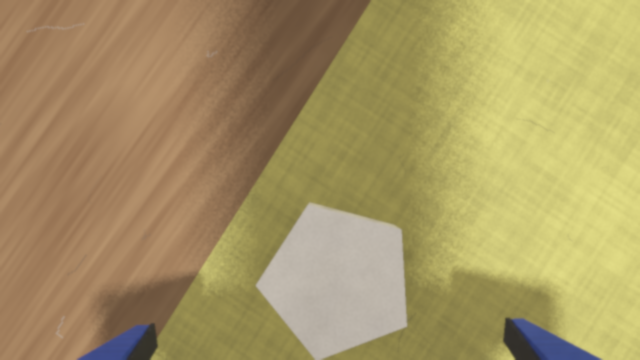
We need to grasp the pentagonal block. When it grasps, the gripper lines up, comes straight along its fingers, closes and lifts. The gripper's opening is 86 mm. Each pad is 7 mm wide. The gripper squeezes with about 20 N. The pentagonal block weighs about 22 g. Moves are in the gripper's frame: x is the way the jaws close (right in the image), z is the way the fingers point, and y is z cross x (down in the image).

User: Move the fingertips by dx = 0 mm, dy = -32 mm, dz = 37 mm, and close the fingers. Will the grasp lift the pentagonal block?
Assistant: No.

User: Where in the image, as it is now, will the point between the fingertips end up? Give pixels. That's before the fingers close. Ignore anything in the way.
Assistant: (324, 172)

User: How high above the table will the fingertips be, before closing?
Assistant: 17 mm

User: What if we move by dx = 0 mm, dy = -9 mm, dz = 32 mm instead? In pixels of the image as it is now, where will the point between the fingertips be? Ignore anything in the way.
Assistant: (327, 246)

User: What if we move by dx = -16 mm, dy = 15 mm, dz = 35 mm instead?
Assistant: (280, 309)

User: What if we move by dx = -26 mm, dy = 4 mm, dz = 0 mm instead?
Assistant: (224, 347)

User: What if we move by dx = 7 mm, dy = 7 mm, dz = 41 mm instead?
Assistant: (348, 277)
